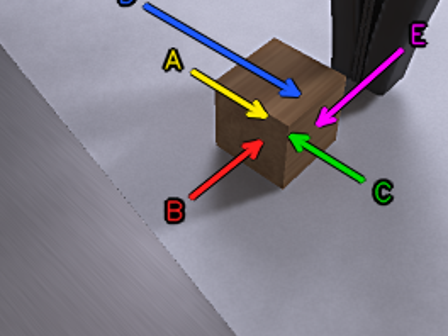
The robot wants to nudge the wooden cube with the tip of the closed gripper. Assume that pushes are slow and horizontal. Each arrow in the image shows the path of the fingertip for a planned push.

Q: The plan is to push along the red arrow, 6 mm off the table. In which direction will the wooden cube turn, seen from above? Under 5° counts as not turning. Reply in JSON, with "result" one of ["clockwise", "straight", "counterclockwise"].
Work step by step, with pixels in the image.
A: The push goes from (192, 196) to (259, 142).
In the image, it goes mostly right.
The center of mass is at (278, 112). Projected to the push's height, it's at (277, 128).
The push's line passes through the center of mass.
Pushing right, through the center of mass, slides it with almost no turn.
Answer: {"result": "straight"}
